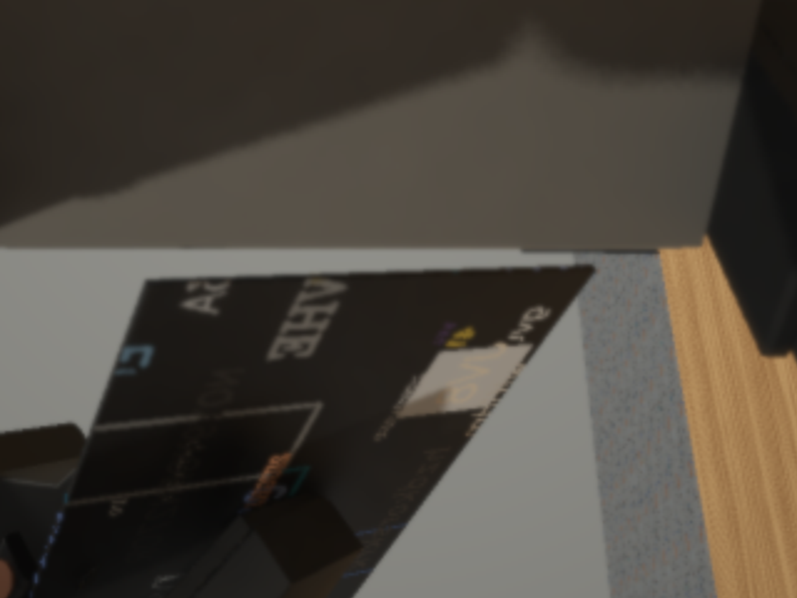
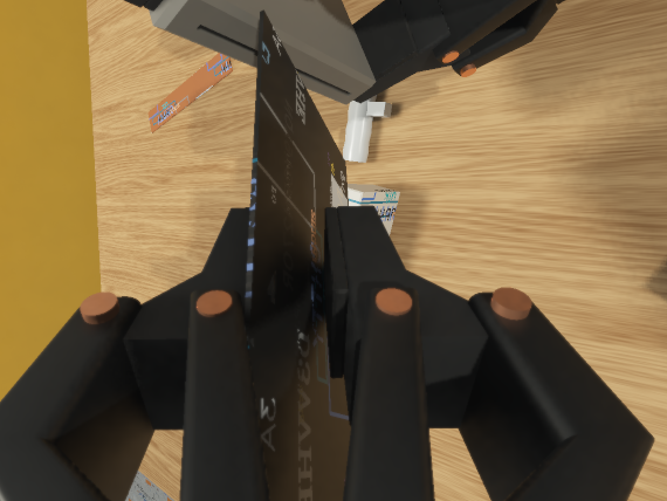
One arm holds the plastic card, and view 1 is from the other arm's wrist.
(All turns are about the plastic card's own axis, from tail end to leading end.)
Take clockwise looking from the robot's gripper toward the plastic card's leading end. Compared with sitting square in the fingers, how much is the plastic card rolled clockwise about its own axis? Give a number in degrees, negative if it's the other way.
-22
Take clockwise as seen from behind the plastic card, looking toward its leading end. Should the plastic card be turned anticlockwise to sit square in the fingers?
No
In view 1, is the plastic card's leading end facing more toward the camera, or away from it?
Toward
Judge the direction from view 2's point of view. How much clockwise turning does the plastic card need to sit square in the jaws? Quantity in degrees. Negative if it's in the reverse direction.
22
